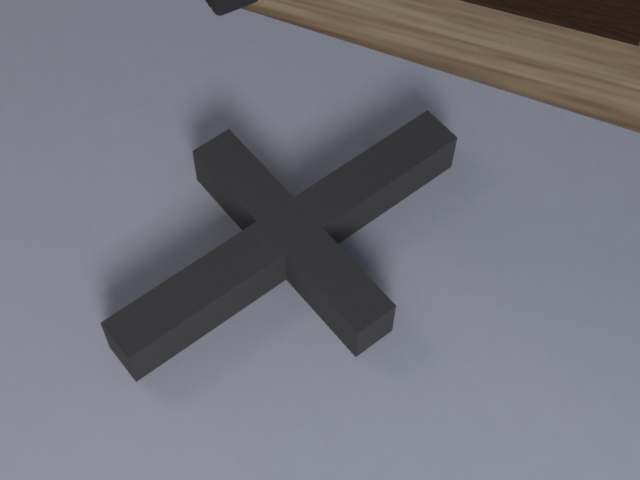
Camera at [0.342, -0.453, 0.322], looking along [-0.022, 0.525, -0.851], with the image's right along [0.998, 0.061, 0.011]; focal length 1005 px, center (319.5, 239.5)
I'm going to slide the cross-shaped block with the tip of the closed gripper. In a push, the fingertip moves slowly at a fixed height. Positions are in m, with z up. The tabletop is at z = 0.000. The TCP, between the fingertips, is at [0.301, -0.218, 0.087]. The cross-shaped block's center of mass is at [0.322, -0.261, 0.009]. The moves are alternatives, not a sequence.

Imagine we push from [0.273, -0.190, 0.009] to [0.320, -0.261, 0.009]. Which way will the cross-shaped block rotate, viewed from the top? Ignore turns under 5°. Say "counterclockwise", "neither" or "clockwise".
neither

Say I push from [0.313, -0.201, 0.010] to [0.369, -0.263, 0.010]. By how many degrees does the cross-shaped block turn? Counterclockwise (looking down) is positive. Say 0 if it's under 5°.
-36

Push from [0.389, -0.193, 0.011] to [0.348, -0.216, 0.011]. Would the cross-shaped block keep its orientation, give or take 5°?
No.

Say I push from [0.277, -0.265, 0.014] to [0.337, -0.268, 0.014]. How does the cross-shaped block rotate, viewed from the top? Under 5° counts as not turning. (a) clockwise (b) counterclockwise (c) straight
b

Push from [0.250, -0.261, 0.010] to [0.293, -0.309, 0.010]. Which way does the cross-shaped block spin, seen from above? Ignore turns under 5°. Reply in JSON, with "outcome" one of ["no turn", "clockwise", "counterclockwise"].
{"outcome": "counterclockwise"}

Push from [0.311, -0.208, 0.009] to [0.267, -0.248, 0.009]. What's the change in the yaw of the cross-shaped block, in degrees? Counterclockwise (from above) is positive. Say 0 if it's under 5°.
37

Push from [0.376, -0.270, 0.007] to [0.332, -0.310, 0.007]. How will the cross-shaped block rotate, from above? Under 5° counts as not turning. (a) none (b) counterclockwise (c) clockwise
c

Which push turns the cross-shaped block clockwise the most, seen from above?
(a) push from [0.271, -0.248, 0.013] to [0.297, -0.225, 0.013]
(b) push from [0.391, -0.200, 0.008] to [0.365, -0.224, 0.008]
(a)

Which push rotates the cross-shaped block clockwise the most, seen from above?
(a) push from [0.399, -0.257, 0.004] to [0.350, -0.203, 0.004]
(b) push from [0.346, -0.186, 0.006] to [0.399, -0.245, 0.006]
(b)
